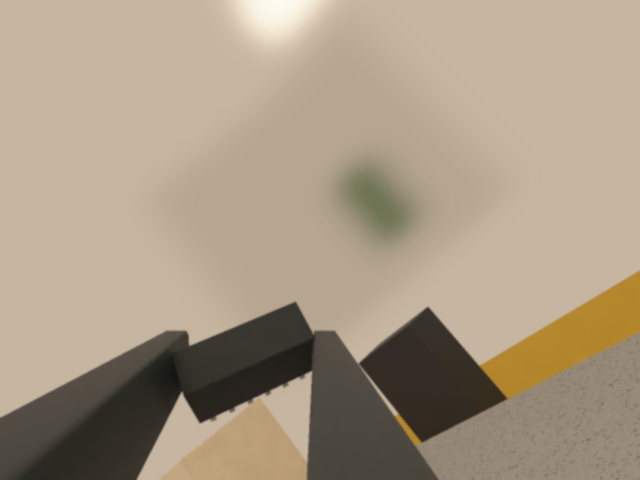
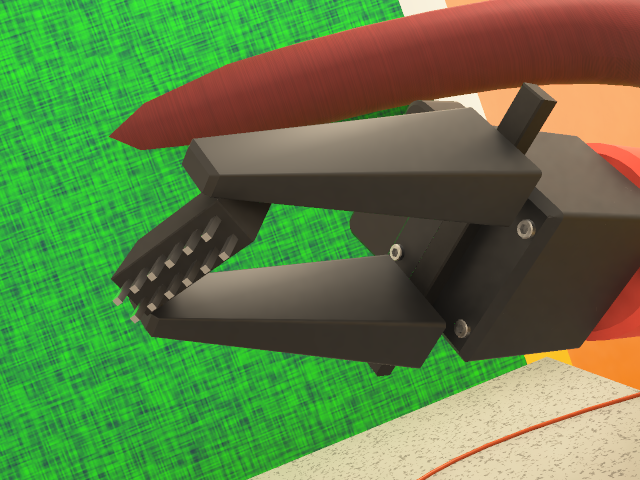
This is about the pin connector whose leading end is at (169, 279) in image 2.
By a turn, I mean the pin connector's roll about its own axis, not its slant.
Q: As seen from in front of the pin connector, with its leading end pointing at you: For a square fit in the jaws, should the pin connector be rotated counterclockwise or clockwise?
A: Counterclockwise
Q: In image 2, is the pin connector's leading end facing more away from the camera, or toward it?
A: Toward
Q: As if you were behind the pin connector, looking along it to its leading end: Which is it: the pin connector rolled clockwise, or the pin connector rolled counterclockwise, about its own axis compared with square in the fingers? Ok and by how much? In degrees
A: 26 degrees counterclockwise
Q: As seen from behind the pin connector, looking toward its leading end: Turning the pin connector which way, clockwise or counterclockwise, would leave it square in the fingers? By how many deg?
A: 26 degrees clockwise
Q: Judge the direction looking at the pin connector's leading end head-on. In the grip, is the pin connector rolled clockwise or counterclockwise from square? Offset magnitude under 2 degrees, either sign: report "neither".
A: Clockwise
